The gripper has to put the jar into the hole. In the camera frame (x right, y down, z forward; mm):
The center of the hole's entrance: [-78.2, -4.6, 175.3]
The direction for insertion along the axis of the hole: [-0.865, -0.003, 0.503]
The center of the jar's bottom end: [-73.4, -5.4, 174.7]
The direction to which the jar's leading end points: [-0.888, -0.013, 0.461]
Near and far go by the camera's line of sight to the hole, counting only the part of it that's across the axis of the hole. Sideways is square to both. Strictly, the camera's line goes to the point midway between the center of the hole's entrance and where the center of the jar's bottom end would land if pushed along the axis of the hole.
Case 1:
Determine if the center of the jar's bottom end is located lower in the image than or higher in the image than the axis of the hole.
Higher

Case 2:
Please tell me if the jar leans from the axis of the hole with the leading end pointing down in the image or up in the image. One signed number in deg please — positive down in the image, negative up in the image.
-1

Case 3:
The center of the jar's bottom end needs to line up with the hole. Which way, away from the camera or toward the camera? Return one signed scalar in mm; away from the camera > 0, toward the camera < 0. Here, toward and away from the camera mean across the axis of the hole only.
-1.8

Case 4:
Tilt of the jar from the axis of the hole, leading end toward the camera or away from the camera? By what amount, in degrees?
Toward, 3°
